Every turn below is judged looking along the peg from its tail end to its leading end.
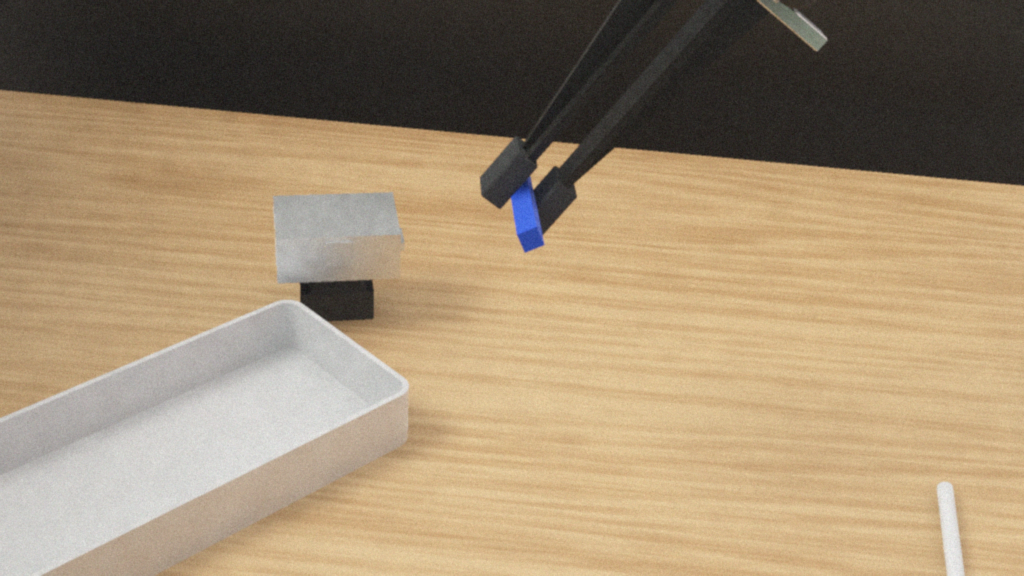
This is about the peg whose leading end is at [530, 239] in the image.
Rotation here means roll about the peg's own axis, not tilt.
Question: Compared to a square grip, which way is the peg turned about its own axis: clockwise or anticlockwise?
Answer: anticlockwise

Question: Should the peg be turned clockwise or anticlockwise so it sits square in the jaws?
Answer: clockwise

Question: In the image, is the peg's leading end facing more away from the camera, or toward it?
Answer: toward
